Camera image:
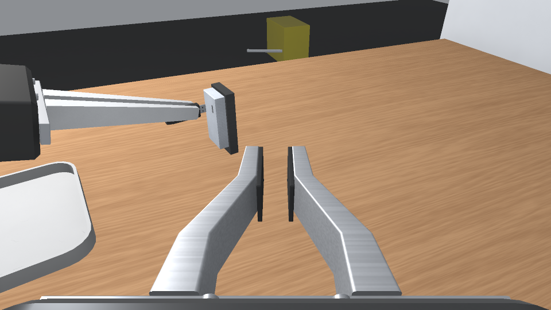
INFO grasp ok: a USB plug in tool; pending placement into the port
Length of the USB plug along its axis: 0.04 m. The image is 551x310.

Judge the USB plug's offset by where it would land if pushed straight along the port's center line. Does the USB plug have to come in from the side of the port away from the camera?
Yes

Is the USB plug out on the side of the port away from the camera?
Yes

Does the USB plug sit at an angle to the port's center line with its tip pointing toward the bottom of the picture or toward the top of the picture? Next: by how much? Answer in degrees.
Can't tell exactly from this view: probably between 15° up and 14° down. A closer look or another angle would help.

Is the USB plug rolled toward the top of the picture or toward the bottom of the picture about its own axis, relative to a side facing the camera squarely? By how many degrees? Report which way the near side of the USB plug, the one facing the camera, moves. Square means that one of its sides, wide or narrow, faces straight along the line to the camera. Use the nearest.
Unclear from this view: probably between 5° down and 59° down. A closer look or another angle would help.

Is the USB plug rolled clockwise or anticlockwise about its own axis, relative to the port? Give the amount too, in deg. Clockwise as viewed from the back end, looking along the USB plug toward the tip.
Unclear from this view: somewhere between 31° clockwise and 23° anticlockwise. A closer look or another angle would help.

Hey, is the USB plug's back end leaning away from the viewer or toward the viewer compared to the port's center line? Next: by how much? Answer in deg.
Hard to tell from this view: probably between 25° toward and 4° away. A closer look or another angle would help.
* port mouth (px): [212, 109]
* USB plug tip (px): [205, 107]
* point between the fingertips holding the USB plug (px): [195, 110]
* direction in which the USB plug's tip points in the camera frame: [0.84, -0.30, 0.45]
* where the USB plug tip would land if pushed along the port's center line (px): [207, 107]
